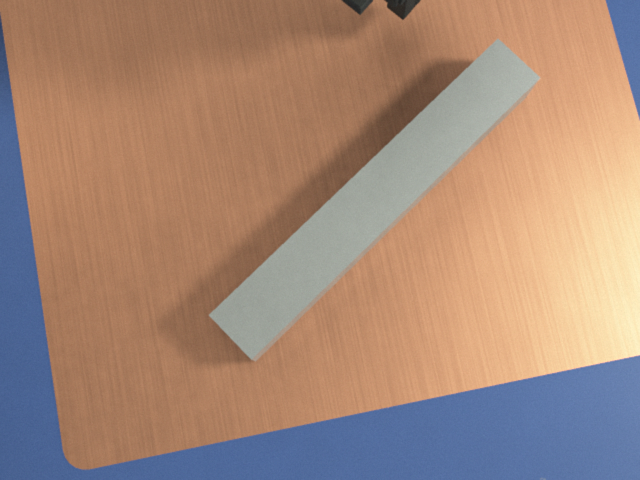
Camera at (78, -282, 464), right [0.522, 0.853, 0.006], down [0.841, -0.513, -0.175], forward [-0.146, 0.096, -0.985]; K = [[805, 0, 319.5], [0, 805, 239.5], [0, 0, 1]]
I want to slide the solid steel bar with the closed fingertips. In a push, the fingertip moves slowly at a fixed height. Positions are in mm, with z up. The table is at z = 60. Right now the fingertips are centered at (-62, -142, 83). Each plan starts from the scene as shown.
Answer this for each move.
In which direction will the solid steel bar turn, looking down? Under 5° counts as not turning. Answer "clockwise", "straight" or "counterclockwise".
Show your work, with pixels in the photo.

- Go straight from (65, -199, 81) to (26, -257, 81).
Center of mass: (377, 199)
Path: (447, 268) to (303, 261)
Looking along the push, its line passes 34 mm left of the center of mass.
Pushing on the left turns it clockwise.
Answer: clockwise

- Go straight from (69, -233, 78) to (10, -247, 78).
Center of mass: (377, 199)
Path: (392, 314) to (303, 224)
Looking along the push, its line passes 35 mm left of the center of mass.
Pushing on the left turns it clockwise.
Answer: clockwise

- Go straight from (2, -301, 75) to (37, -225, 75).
Center of mass: (377, 199)
Path: (200, 268) to (371, 249)
Looking along the push, its line passes 25 mm right of the center of mass.
Pushing on the right turns it counterclockwise.
Answer: counterclockwise

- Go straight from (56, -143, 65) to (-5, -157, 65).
Center of mass: (377, 199)
Path: (525, 201) to (437, 116)
Looking along the push, its line passes 56 mm right of the center of mass.
Pushing on the right turns it counterclockwise.
Answer: counterclockwise

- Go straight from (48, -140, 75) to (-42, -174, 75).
Center of mass: (377, 199)
Path: (526, 181) to (372, 68)
Looking along the push, its line passes 53 mm right of the center of mass.
Pushing on the right turns it counterclockwise.
Answer: counterclockwise

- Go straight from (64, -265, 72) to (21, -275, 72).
Center of mass: (377, 199)
Path: (329, 340) to (265, 275)
Looking along the push, its line passes 65 mm left of the center of mass.
Pushing on the left turns it clockwise.
Answer: clockwise

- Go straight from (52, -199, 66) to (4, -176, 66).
Center of mass: (377, 199)
Path: (429, 251) to (416, 147)
Looking along the push, its line passes 24 mm right of the center of mass.
Pushing on the right turns it counterclockwise.
Answer: counterclockwise

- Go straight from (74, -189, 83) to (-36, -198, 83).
Center of mass: (377, 199)
Path: (476, 272) to (339, 94)
Looking along the push, its line passes 15 mm right of the center of mass.
Pushing on the right turns it counterclockwise.
Answer: counterclockwise
